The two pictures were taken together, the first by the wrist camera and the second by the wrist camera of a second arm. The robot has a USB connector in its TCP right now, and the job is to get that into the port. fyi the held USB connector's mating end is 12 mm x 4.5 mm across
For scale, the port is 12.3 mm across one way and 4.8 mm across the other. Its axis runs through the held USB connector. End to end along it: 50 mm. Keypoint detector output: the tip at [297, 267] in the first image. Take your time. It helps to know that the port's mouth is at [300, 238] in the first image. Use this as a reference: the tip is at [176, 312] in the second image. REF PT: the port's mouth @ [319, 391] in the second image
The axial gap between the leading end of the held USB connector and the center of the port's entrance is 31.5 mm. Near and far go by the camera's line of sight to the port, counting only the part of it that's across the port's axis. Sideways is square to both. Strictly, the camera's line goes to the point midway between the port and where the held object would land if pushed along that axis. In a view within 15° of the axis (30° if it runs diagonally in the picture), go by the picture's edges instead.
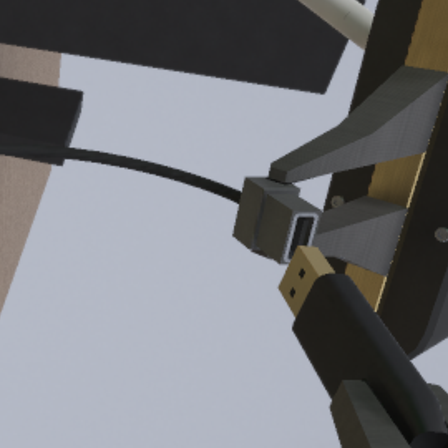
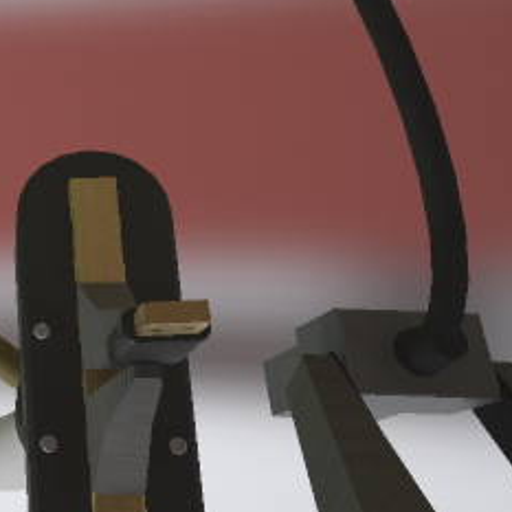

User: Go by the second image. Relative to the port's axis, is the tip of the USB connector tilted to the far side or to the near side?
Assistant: Near side

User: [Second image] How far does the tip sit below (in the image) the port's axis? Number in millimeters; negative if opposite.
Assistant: -21

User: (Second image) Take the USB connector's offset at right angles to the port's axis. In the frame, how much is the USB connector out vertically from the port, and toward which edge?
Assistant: 21 mm, toward the top edge

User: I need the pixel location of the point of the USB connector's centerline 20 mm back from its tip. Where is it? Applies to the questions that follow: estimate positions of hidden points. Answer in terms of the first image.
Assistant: [336, 330]

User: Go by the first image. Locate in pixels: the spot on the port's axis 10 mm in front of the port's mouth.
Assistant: [322, 253]

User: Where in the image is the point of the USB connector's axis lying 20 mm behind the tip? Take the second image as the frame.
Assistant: [160, 330]

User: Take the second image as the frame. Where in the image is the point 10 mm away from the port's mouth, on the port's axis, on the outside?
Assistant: [286, 404]

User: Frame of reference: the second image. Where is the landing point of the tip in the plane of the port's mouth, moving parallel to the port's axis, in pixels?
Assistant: [253, 257]

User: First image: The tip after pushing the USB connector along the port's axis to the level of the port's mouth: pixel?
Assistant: [230, 215]
